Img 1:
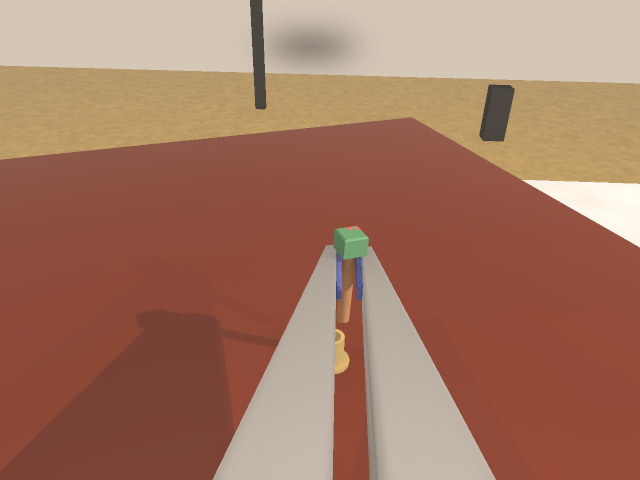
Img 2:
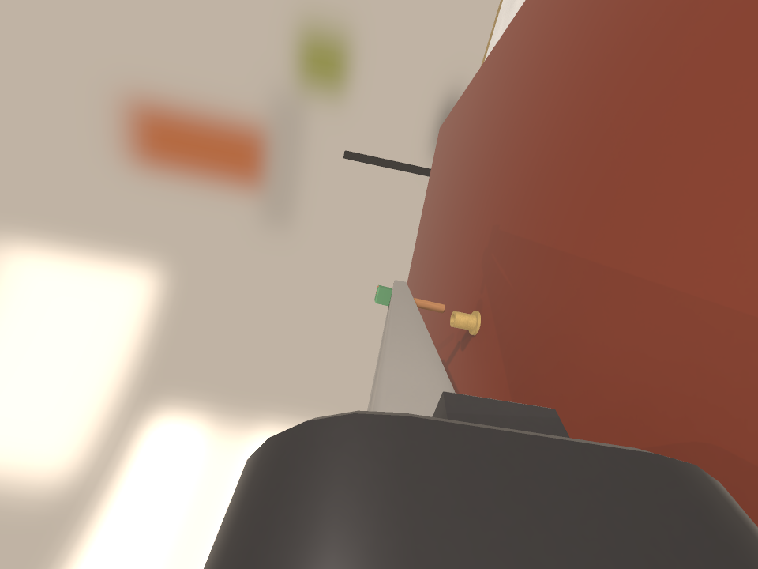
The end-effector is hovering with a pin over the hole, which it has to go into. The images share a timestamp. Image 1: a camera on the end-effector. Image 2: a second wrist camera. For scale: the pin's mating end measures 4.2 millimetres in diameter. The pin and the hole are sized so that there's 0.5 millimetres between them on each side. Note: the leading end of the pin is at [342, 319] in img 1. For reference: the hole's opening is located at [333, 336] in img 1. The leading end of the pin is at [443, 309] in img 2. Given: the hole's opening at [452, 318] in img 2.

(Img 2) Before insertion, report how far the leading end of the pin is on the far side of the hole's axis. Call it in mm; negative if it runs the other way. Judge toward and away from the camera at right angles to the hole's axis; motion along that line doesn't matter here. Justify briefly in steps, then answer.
Img 2: leading end at [443, 309], hole at [452, 318]
Img 1: leading end at [342, 319], hole at [333, 336]
Let g be the gap along the axis, d the offset away from img 2's camera, and s the offset downward in img 2
s ≈ -3.9 mm
In img 2 it looks 4.9 mm out along the axis: 0.95 g + 0.3 d = 4.9
In img 1 it looks 2.9 mm across the axis (right is positive): -0.56 d - 0.83 s = 2.9
Solving: g = 5.0 mm, d = 0.6 mm
=> 0.6
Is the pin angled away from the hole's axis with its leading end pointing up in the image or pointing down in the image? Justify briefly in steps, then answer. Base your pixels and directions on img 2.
Leading end at [443, 309]
30 mm back along its center line: [383, 295]
If it were straight, that would be at [383, 297]
The difference has a component of 2.3 px up in the image
At about 2.11 px/mm, that's 2.3 / 2.11 = 1.1 mm
Its back end leans asin(1.1 / 30) = 2° that way, so its leading end points down in the image
=> down
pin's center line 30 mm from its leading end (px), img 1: [350, 242]
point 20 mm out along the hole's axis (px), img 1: [335, 287]
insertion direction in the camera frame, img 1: [-0.02, 0.86, 0.51]
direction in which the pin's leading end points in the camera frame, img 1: [-0.06, 0.86, 0.51]
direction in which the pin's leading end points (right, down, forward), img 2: [0.97, 0.22, 0.09]
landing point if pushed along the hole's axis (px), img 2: [453, 310]
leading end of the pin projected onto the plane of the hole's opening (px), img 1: [341, 331]
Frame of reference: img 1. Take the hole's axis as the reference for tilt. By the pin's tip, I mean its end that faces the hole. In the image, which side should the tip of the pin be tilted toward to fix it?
Right
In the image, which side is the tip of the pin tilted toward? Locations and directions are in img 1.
Left
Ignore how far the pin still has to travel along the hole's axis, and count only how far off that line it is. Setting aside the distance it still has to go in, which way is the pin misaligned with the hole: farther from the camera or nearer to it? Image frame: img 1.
Farther
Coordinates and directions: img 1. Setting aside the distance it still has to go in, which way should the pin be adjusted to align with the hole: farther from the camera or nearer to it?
Nearer
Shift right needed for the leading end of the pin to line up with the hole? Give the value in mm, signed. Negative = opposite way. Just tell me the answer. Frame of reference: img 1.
-2.8
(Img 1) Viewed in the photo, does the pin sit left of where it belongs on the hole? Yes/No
No
